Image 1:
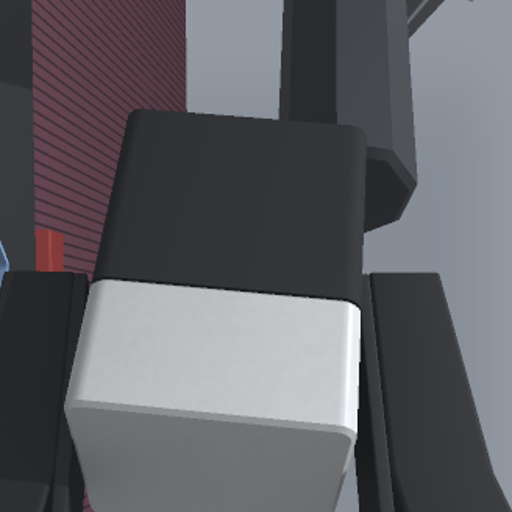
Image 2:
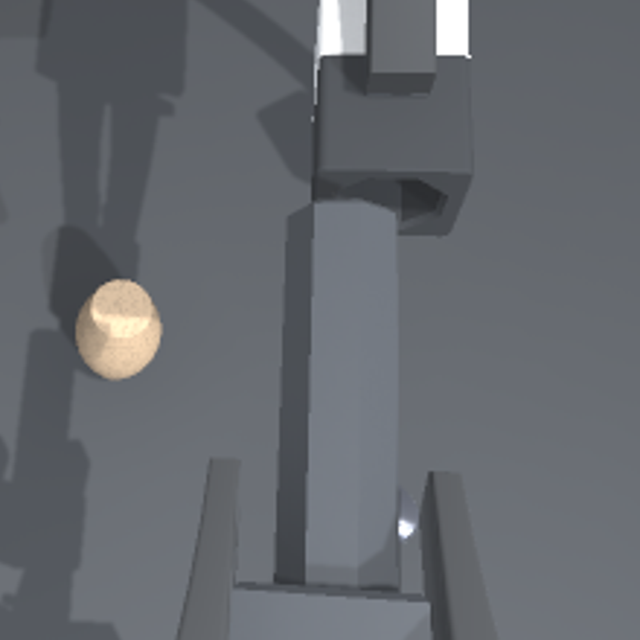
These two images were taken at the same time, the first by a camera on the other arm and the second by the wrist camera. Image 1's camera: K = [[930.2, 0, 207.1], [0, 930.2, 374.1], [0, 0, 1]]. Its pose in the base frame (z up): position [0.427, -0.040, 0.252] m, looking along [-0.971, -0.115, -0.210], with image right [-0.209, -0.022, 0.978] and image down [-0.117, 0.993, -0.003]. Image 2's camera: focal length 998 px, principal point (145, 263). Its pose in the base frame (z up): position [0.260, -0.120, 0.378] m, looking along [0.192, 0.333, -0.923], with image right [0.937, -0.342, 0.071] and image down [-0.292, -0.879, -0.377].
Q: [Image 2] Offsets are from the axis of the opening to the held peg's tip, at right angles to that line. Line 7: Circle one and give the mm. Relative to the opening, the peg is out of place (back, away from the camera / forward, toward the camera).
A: Forward, toward the camera, 12.4 mm
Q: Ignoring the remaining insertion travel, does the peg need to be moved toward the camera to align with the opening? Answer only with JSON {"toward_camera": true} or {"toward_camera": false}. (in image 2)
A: {"toward_camera": false}
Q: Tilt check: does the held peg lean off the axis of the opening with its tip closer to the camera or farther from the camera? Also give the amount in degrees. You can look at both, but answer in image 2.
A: closer, 2°
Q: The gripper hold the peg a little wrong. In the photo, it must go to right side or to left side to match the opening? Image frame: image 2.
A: Right side
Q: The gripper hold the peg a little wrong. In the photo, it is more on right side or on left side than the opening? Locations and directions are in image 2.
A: Left side
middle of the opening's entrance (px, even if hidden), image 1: (243, 197)
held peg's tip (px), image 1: (345, 197)
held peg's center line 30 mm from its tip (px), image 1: (343, 31)
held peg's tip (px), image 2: (342, 218)
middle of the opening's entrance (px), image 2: (387, 204)
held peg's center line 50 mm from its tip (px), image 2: (337, 563)
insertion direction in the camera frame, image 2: [0.09, -0.92, 0.39]
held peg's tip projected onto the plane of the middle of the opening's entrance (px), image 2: (343, 169)
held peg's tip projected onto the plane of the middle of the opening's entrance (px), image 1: (342, 252)
